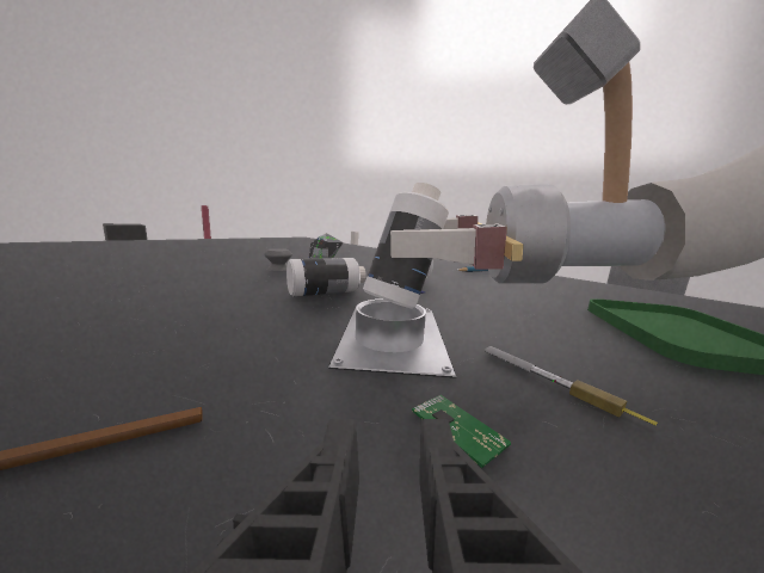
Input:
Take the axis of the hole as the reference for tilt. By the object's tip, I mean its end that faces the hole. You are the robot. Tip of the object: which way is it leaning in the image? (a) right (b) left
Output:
b
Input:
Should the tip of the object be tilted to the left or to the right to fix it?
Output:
The tip should be tilted to the right.
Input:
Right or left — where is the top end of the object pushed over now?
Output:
It is pushed over to the right.
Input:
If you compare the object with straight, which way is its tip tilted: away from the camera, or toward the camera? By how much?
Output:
Toward the camera, 14 degrees
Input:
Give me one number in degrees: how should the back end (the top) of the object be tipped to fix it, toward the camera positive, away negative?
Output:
+14°
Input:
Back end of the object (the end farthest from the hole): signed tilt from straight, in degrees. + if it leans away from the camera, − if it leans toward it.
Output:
14°
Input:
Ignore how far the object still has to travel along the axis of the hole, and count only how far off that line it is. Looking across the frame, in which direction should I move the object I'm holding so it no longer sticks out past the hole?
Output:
To the right.
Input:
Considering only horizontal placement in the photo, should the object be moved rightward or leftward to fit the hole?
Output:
It should be moved rightward.
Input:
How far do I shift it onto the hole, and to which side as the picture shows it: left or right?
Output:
3 mm to the right
